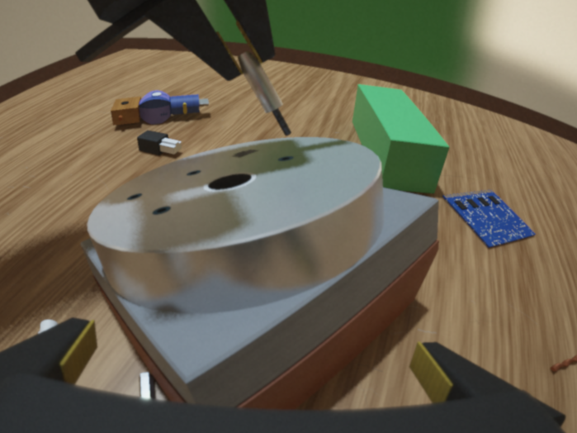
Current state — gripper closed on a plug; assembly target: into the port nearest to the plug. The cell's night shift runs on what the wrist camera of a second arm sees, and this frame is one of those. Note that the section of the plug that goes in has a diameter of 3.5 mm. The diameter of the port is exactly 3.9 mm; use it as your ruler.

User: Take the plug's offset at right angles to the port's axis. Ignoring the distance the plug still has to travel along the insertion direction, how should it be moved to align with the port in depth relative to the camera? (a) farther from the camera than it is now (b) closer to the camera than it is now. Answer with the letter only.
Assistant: b

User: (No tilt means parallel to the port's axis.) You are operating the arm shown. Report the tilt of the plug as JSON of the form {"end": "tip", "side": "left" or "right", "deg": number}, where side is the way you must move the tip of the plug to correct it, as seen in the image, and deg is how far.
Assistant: {"end": "tip", "side": "left", "deg": 18.4}

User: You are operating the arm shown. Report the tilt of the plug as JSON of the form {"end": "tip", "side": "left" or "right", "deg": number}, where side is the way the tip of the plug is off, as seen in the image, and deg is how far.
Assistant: {"end": "tip", "side": "right", "deg": 18.4}

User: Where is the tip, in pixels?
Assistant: x=288, y=134

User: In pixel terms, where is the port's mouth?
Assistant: x=285, y=158

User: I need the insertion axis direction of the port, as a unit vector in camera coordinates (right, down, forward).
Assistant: [0.19, 0.89, 0.41]

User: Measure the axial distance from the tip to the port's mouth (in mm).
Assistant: 11 mm

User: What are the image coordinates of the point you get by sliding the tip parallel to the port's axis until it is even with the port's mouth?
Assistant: x=292, y=156
